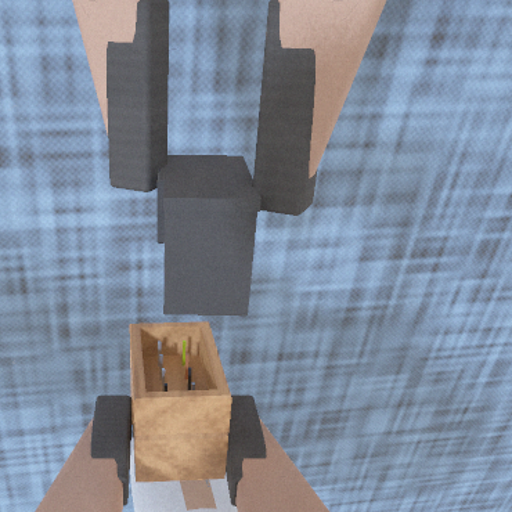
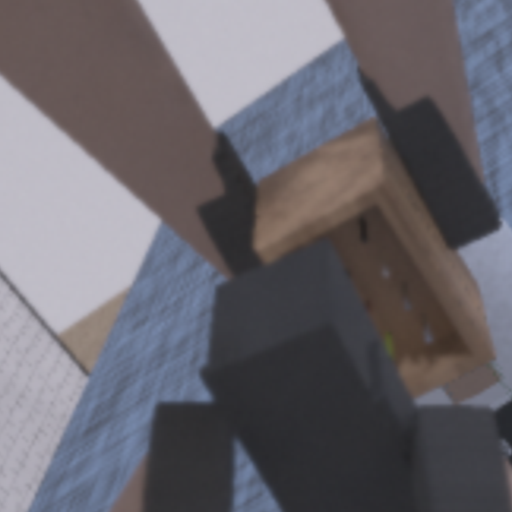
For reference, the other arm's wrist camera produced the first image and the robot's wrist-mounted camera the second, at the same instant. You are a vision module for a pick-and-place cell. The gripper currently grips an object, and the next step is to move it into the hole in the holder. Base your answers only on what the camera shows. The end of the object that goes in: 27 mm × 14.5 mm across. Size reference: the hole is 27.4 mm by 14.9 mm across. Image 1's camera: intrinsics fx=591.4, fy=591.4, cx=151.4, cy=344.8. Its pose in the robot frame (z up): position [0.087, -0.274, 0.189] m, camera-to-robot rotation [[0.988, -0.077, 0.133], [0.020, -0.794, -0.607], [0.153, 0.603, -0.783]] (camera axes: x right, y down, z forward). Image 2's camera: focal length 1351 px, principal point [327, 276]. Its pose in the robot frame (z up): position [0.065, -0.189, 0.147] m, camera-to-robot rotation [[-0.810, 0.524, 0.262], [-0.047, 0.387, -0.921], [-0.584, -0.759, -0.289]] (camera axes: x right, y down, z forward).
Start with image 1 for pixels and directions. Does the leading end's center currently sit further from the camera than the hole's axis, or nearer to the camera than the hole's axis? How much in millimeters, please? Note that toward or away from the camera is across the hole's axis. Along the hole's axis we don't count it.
nearer, 9.5 mm
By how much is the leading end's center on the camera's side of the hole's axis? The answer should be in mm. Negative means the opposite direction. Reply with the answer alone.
9.5
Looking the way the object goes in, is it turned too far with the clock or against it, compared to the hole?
With it
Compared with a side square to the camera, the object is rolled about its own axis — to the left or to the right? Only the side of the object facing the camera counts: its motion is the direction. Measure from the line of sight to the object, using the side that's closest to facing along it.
right
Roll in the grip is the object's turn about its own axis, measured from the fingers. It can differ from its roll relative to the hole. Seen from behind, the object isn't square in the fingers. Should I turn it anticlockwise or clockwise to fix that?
clockwise
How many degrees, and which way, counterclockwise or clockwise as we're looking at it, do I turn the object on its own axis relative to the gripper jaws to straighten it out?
27 degrees clockwise
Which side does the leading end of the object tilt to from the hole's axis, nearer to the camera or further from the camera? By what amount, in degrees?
0°
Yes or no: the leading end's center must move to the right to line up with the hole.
no
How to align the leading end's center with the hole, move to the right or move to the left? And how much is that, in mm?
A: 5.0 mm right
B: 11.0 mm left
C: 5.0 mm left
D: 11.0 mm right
C
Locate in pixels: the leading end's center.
[202, 283]
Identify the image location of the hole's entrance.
[175, 355]
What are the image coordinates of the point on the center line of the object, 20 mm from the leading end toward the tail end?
[207, 178]
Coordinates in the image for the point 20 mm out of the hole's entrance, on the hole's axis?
[177, 274]
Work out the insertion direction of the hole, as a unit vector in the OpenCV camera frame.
[0.00, 0.86, 0.51]
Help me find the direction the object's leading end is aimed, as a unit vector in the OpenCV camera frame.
[0.00, 0.86, 0.51]
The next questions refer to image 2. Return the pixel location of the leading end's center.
[320, 350]
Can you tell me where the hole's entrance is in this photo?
[378, 306]
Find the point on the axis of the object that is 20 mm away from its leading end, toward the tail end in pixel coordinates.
[324, 448]
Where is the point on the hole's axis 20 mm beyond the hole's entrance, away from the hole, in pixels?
[387, 386]
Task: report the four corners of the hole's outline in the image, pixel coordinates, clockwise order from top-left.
[279, 255], [376, 203], [473, 355], [380, 401]
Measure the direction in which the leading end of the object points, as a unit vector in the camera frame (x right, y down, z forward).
[-0.02, -0.47, 0.88]
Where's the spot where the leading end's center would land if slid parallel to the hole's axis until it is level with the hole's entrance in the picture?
[317, 263]
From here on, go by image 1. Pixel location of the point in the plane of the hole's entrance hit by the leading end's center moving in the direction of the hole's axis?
[197, 380]
